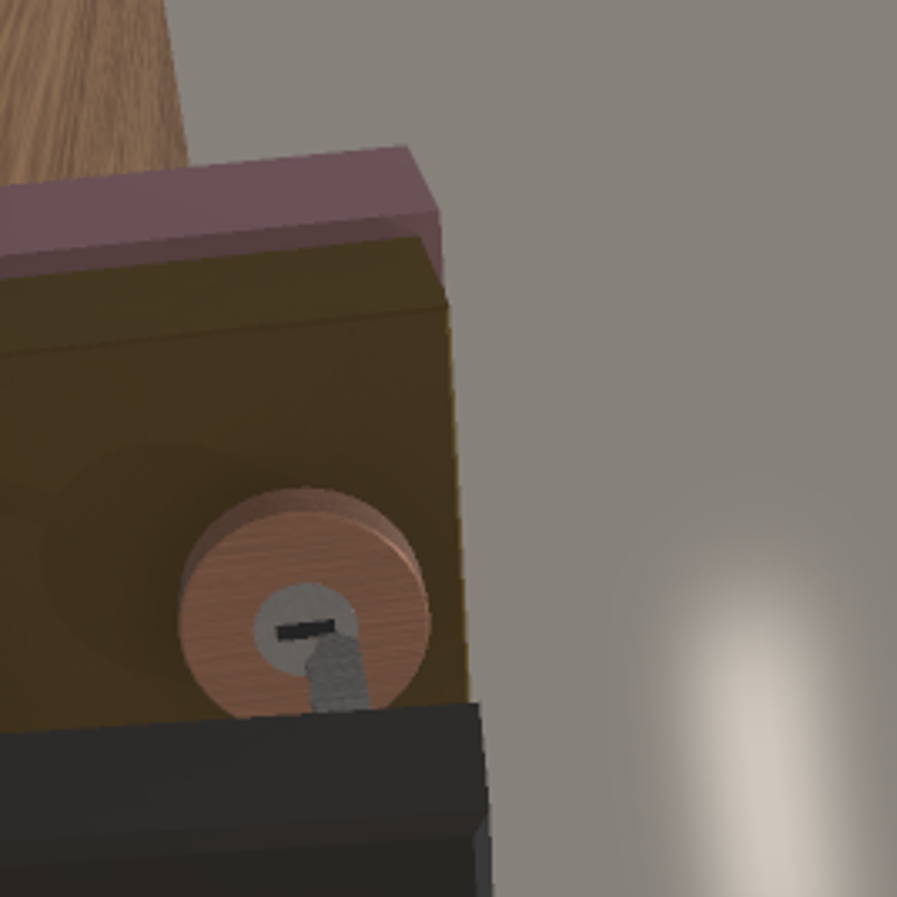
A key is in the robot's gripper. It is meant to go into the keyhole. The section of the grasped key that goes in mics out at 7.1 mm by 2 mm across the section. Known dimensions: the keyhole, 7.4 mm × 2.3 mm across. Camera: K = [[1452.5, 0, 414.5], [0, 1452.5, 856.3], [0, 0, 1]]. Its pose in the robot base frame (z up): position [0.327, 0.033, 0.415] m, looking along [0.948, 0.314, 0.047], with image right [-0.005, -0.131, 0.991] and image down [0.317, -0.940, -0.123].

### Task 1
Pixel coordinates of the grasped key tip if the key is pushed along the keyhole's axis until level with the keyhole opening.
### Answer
(326, 626)
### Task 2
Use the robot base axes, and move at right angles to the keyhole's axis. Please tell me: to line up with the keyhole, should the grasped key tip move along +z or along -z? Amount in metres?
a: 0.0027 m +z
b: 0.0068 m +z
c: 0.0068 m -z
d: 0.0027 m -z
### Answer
d
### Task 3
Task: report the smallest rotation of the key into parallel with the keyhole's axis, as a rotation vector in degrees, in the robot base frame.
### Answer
[0, 0, 8]
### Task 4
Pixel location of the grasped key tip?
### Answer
(328, 641)
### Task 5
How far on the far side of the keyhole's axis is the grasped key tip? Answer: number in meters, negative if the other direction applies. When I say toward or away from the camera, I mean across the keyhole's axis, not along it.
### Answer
-0.0003
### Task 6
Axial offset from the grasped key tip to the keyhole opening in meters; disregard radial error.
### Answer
0.0038 m
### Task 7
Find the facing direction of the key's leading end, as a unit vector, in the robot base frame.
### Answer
[0.67, 0.74, 0.00]
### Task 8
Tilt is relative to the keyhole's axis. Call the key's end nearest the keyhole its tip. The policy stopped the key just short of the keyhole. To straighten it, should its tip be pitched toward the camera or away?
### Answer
Its tip should be pitched toward the camera.
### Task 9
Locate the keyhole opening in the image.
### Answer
(305, 630)
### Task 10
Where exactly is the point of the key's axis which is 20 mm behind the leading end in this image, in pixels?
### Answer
(337, 705)
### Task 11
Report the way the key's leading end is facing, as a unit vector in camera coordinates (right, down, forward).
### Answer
[-0.10, -0.49, 0.87]
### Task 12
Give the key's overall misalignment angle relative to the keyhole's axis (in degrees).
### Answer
8.0°
